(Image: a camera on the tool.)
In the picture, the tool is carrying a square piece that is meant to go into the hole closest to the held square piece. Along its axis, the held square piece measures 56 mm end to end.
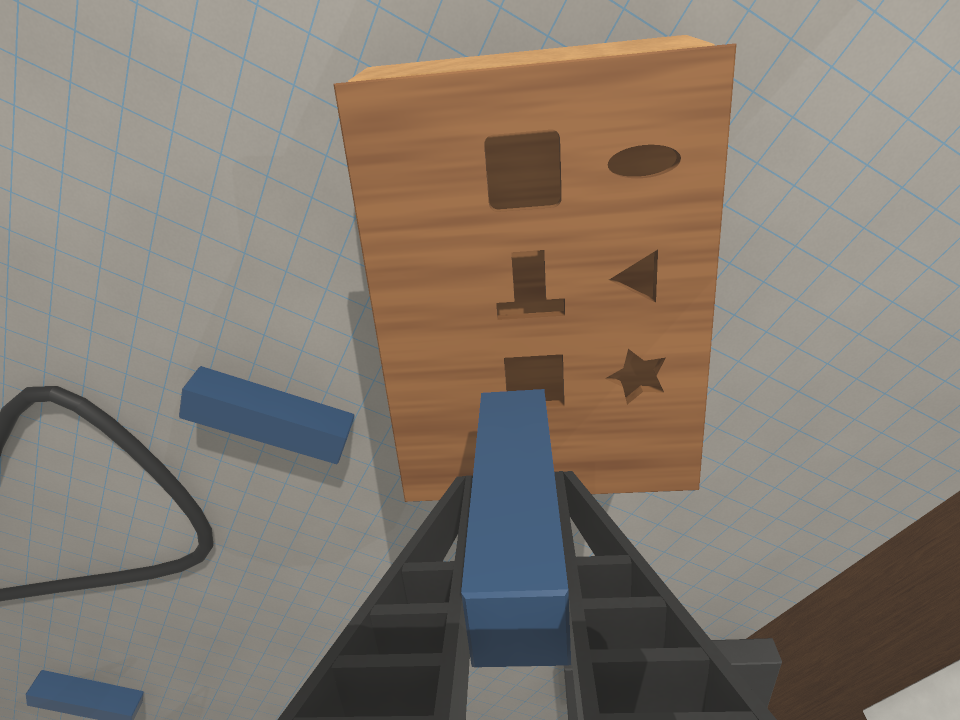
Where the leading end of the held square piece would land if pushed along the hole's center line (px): (514, 391)
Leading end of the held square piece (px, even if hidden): (514, 417)
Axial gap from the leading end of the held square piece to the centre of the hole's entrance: 12.5 mm
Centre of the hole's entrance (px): (534, 382)
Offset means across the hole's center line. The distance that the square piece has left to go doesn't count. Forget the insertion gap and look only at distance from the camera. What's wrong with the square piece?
Too far from the camera.
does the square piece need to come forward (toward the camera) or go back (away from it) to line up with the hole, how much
forward, 2.1 mm
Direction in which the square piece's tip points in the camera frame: [0.05, -0.41, 0.91]
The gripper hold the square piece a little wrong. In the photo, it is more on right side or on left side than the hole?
Left side
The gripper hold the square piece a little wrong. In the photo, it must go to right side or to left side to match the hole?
Right side
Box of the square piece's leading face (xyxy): [484, 390, 544, 442]
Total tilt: 0 deg
